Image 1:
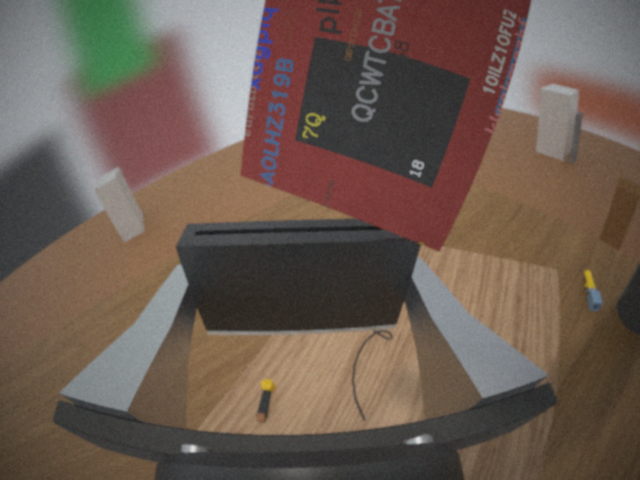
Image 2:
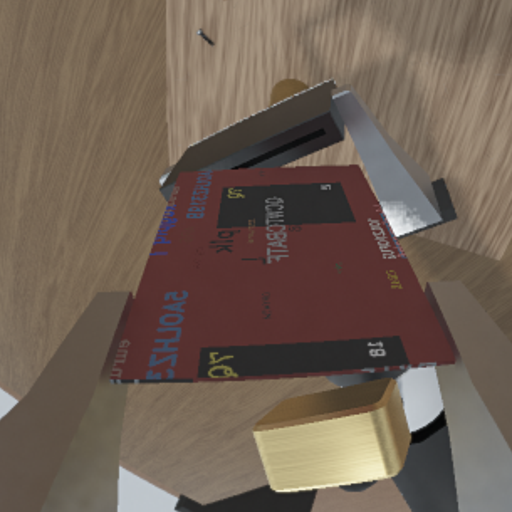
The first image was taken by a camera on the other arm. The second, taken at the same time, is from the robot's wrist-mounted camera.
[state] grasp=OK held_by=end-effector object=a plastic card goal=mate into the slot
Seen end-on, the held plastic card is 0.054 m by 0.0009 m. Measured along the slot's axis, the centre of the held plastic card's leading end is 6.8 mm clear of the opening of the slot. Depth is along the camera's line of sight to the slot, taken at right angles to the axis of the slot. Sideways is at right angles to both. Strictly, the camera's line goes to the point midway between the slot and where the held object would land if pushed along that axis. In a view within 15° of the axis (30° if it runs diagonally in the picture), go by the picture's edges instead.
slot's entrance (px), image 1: (298, 229)
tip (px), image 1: (334, 209)
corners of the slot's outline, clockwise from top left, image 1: (196, 230), (399, 225), (402, 229), (194, 235)
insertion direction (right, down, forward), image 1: [0.00, 0.81, 0.59]
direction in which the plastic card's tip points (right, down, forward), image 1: [-0.19, 0.80, 0.57]
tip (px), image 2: (269, 168)
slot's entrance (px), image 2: (245, 165)
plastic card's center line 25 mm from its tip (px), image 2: (271, 203)
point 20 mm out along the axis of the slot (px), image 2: (232, 196)
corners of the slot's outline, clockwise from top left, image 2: (175, 194), (322, 128), (325, 134), (178, 200)
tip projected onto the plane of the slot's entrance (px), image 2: (272, 159)
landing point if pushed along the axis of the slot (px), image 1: (333, 232)
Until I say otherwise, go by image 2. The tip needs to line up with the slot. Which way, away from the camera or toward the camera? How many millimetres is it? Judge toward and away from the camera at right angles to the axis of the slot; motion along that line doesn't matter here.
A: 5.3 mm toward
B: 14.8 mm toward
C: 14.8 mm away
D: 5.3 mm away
D
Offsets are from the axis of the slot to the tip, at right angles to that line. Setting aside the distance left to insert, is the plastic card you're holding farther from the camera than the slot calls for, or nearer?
Nearer
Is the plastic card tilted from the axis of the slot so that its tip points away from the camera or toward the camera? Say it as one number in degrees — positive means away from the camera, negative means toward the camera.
8
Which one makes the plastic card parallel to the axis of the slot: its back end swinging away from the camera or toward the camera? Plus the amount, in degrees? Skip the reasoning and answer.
8° away
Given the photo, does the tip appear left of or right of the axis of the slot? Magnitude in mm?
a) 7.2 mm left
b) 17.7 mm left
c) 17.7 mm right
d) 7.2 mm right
d
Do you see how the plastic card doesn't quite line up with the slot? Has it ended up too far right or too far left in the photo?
It's ended up too far right.
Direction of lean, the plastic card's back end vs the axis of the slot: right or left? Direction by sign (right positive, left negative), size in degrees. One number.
7
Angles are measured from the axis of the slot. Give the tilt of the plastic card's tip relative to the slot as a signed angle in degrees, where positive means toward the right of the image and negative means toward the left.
-7°
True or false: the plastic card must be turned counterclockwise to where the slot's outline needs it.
True
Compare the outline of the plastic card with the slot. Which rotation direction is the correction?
Counterclockwise
